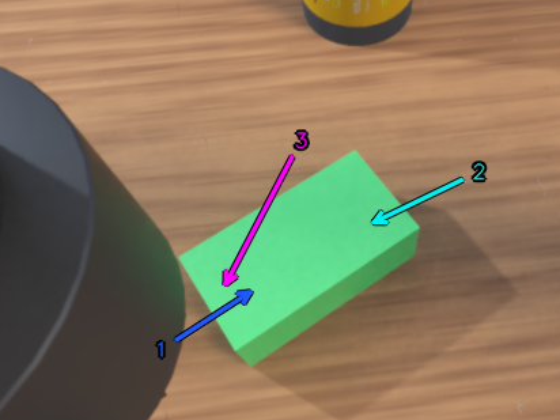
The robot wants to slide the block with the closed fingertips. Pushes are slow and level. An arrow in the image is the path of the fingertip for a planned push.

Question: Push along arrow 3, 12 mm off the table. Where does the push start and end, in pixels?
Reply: From (292, 157) to (225, 283)

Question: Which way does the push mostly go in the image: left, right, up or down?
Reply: down

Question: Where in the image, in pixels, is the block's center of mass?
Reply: (304, 256)

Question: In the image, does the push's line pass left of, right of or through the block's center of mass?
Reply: Left of it

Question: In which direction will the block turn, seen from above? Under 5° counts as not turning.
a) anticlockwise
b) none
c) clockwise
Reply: a
